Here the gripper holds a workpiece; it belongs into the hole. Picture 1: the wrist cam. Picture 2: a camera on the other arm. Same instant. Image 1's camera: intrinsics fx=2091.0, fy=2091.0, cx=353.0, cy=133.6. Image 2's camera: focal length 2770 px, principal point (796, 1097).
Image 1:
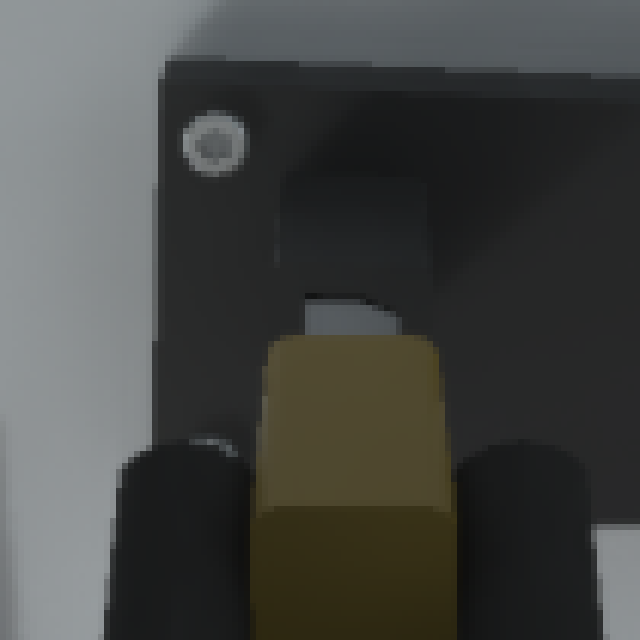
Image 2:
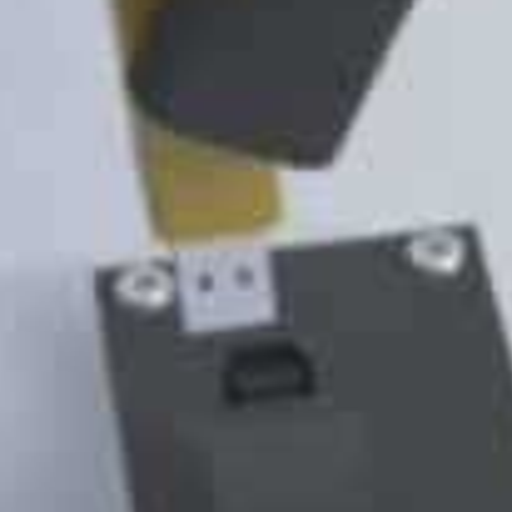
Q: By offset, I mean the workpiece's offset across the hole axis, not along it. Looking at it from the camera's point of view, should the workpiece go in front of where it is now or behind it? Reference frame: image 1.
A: behind

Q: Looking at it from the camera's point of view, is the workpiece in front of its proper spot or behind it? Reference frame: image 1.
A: front

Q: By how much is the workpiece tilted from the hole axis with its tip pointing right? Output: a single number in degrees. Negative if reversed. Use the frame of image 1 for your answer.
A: 0
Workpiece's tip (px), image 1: (352, 349)
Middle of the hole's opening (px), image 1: (349, 343)
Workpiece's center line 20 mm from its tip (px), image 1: (353, 453)
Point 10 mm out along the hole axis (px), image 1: (349, 389)
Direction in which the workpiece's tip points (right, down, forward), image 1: [0.00, -0.26, 0.97]
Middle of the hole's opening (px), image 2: (266, 372)
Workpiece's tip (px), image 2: (225, 301)
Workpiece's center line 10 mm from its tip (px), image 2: (212, 213)
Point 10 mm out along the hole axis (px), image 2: (255, 289)
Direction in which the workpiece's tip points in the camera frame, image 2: [-0.06, 0.54, 0.84]
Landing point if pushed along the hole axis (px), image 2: (235, 375)
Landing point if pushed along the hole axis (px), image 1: (352, 310)

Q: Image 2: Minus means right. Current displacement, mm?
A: 2.9 mm
